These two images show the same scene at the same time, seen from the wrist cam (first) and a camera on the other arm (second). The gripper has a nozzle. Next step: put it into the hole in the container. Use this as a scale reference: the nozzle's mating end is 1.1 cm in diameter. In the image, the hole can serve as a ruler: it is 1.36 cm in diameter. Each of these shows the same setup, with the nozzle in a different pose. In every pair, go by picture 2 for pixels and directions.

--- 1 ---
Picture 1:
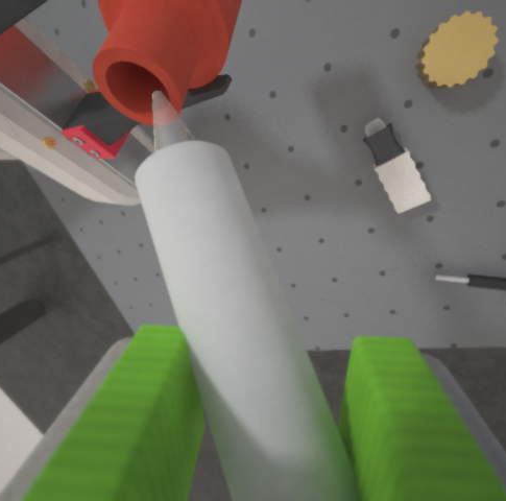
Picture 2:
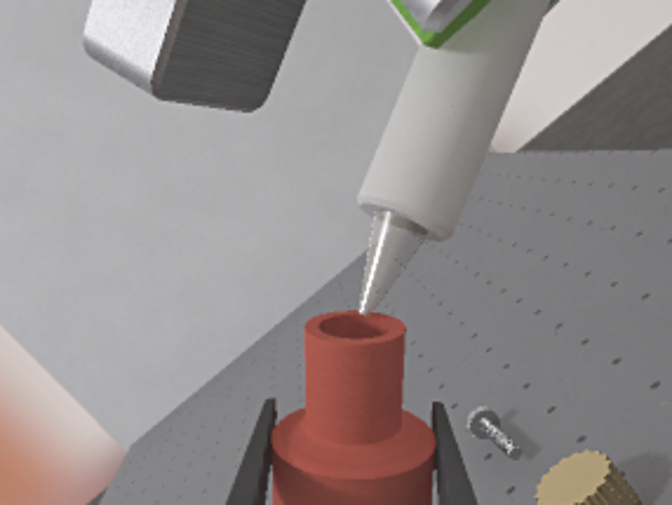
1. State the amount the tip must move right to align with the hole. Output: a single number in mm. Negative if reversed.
-1.5

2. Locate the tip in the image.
[363, 315]

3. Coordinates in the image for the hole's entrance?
[355, 326]

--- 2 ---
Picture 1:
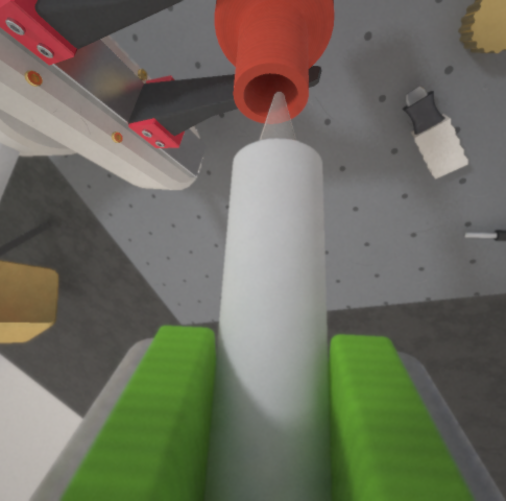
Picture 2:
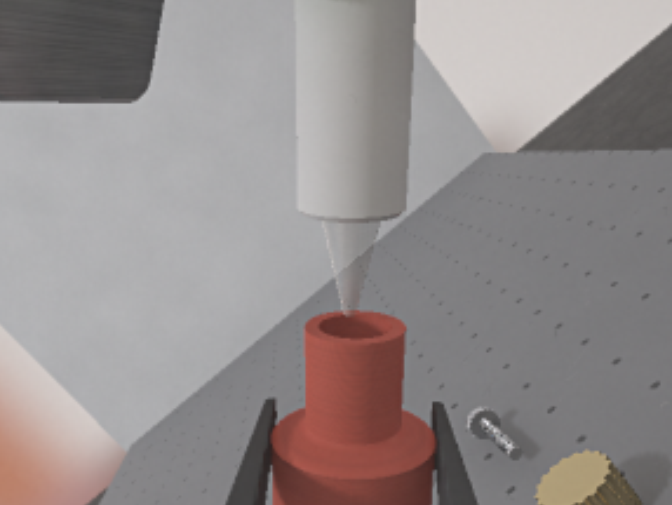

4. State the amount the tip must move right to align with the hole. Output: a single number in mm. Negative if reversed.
1.1

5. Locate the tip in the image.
[349, 314]

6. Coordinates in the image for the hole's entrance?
[355, 326]

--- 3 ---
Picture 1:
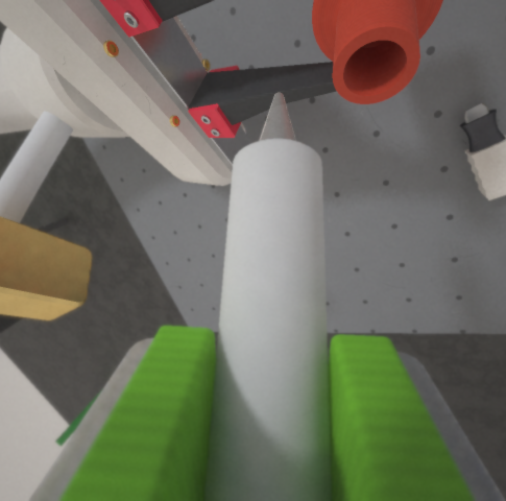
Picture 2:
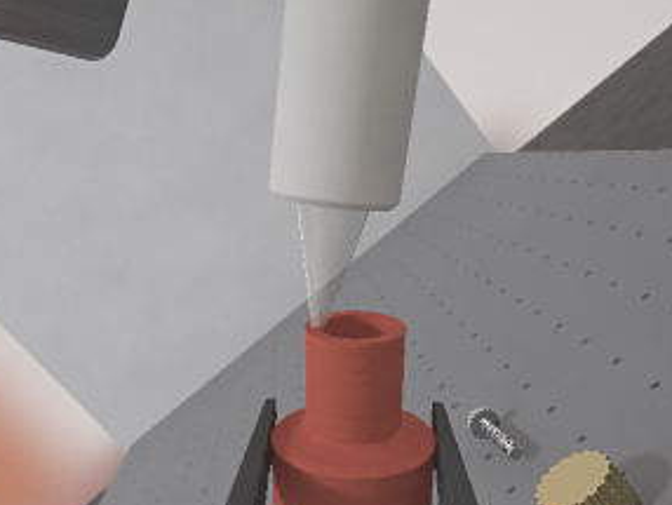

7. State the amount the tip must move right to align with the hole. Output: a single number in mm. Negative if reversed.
6.1

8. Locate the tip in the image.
[318, 325]

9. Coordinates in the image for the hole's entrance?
[355, 326]

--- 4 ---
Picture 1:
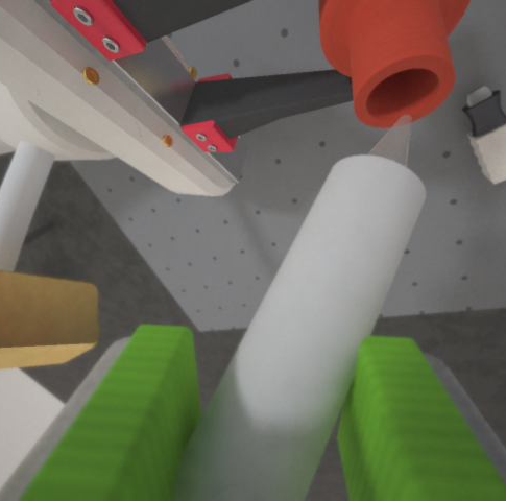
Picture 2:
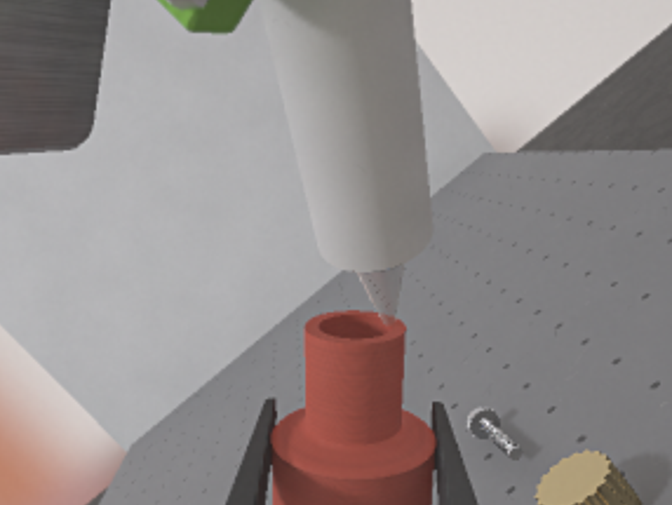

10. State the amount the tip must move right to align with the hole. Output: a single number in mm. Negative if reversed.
-6.2

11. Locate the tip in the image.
[389, 321]

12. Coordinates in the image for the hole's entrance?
[355, 326]

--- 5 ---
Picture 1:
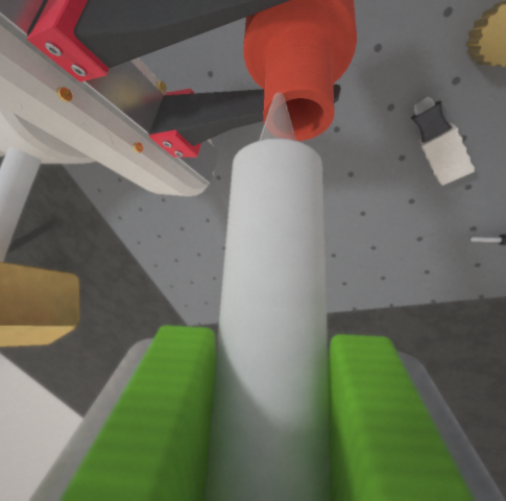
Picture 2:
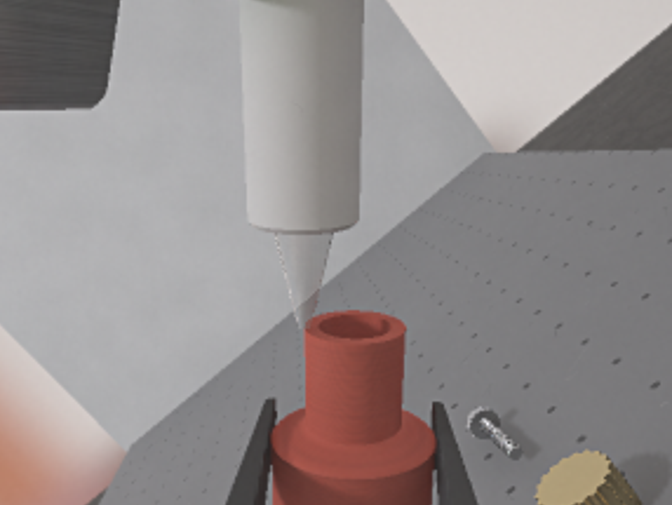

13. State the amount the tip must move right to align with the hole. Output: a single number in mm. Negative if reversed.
9.3

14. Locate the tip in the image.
[304, 327]

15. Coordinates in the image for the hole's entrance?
[355, 326]
